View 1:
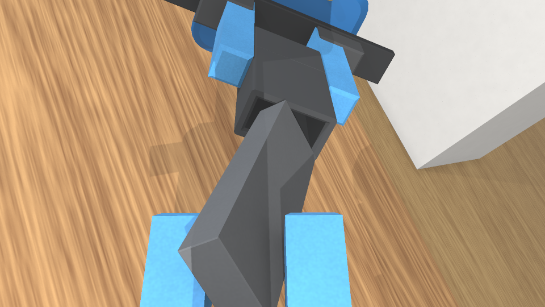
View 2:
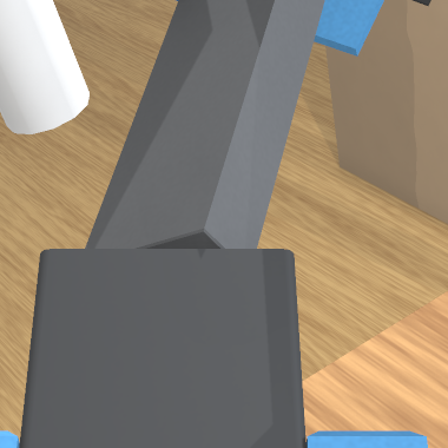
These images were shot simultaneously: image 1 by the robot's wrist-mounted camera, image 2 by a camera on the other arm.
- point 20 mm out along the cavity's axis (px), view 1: (288, 160)
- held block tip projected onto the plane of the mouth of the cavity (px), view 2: (160, 294)
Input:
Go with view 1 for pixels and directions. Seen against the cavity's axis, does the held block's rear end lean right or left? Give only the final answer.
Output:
left
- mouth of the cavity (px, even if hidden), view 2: (168, 293)
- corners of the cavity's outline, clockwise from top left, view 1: (258, 99), (326, 124), (310, 152), (244, 129)
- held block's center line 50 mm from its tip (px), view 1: (255, 213)
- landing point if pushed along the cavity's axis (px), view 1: (287, 128)
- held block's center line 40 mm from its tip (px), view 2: (232, 54)
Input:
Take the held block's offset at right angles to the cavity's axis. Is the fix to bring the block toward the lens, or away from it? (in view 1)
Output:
Toward the lens, 1 mm.
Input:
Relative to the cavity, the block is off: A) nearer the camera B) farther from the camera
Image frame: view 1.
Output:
B
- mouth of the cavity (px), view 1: (285, 126)
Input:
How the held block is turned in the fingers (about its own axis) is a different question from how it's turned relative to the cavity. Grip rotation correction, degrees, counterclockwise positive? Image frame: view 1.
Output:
-28°
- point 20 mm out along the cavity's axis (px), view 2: (171, 176)
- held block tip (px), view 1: (288, 134)
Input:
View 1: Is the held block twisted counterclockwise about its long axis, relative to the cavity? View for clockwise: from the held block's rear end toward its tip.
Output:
no
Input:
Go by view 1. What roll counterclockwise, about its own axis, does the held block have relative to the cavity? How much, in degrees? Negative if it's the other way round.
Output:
-39
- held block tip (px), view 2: (161, 270)
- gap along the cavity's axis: 4 mm
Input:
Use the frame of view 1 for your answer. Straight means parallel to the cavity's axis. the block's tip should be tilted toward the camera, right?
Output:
yes
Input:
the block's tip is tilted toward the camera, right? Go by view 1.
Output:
no
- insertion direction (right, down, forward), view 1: [-0.02, -0.55, 0.83]
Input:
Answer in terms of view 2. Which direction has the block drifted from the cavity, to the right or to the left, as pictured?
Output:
It has drifted to the left.
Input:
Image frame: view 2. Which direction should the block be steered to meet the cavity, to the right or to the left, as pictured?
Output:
It should be steered to the right.
